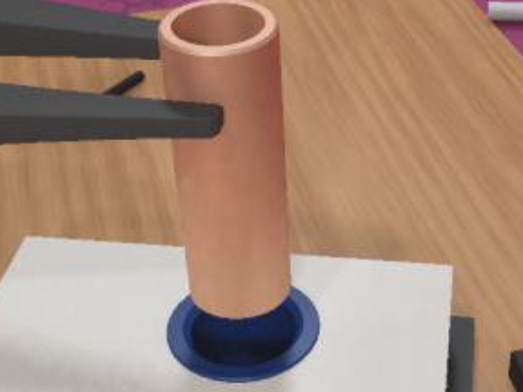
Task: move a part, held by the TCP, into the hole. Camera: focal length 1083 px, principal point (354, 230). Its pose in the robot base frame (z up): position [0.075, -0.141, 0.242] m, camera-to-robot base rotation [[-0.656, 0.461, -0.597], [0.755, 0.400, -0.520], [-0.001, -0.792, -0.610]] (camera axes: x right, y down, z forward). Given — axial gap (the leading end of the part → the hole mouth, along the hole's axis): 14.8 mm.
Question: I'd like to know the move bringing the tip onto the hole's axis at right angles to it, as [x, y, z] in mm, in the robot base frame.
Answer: [0.1, -0.1, 0.0]

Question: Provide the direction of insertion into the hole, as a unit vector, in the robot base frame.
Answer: [0.00, 0.00, -1.00]
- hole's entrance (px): (243, 324)
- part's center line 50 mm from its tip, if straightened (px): (227, 128)
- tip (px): (240, 284)
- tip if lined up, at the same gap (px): (239, 284)
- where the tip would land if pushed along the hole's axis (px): (243, 324)
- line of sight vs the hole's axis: 48°

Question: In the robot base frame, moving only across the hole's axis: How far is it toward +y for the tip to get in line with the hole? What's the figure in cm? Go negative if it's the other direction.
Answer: -0.01
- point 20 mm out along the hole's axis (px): (238, 269)
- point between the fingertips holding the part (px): (237, 83)
